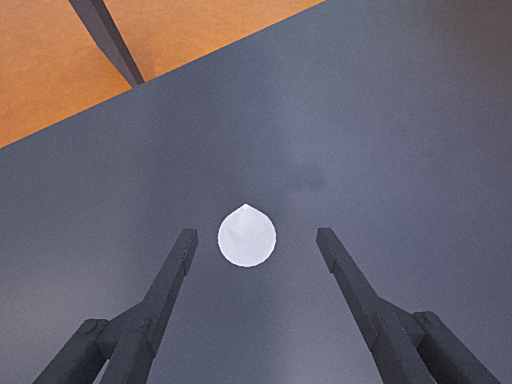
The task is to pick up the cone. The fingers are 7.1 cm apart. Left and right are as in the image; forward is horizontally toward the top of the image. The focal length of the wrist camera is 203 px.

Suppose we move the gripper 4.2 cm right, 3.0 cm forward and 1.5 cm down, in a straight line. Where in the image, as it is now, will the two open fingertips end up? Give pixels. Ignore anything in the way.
(266, 199) and (362, 199)

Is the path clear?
No.

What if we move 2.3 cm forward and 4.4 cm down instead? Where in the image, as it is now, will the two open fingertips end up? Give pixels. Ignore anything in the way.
(213, 219) and (297, 218)

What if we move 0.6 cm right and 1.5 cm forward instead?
(209, 211) and (322, 211)

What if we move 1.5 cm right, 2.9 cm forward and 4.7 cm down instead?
(231, 214) and (312, 213)

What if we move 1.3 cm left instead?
(175, 235) and (295, 234)

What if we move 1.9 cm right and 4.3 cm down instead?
(234, 247) and (323, 246)

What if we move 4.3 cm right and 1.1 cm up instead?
(273, 232) and (400, 231)
